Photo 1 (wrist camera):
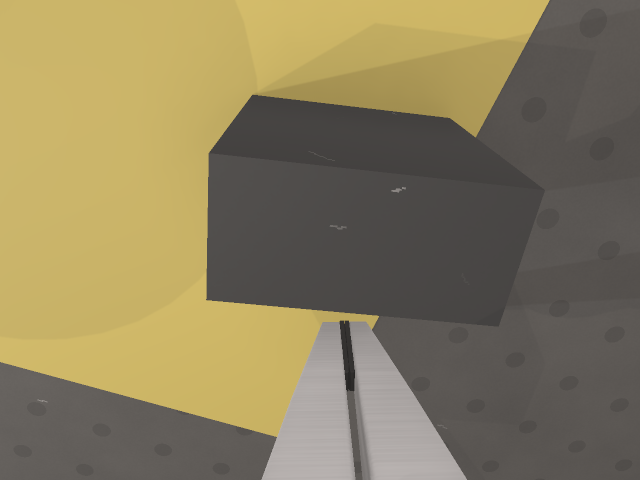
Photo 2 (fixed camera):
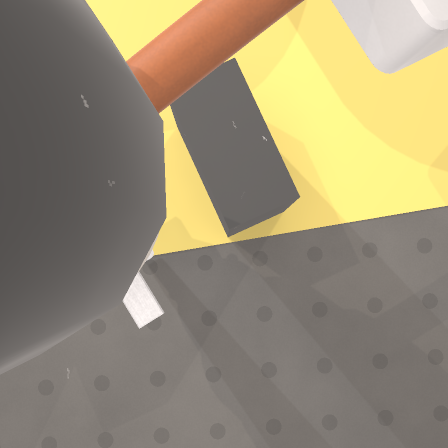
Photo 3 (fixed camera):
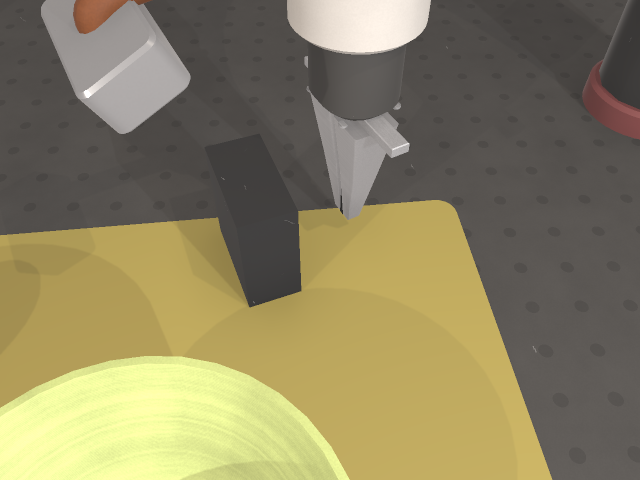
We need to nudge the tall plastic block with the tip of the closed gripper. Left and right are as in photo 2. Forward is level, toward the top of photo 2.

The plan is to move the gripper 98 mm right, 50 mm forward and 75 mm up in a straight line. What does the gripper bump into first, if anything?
The tall plastic block
